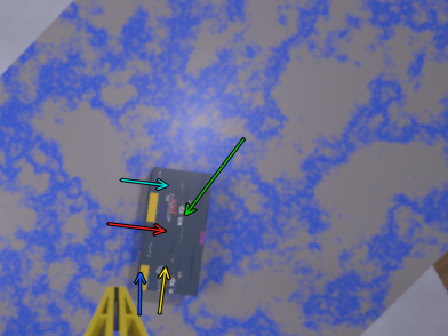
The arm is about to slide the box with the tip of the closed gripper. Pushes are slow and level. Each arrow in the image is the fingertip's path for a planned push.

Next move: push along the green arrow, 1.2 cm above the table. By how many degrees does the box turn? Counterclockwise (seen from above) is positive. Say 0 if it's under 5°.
15
